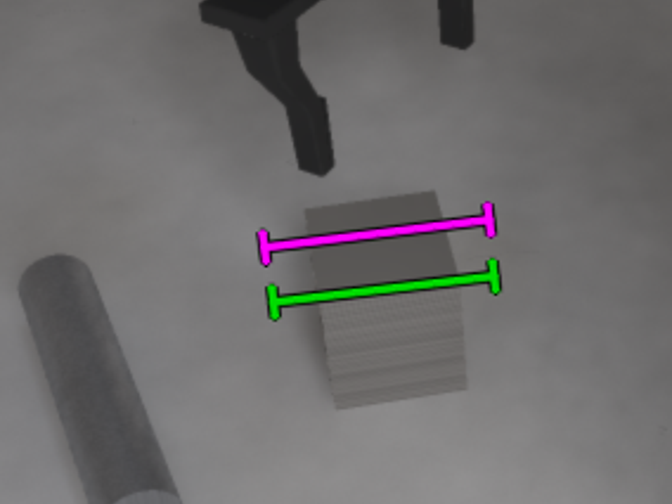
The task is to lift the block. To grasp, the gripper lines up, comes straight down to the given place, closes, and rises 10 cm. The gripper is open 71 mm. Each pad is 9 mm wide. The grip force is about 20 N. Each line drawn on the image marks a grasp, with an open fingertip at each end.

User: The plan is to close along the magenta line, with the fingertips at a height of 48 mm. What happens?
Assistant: The fingers miss it, and close on air.
